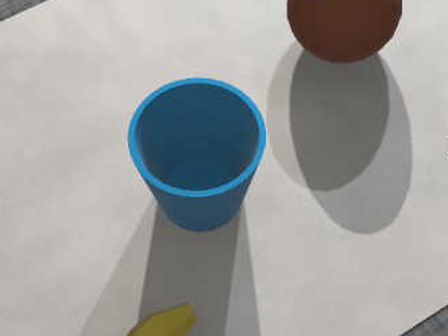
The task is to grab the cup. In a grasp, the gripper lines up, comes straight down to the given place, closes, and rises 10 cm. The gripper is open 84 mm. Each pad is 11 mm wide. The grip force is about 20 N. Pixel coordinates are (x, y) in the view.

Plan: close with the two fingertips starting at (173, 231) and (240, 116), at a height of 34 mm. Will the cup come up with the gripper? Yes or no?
Yes
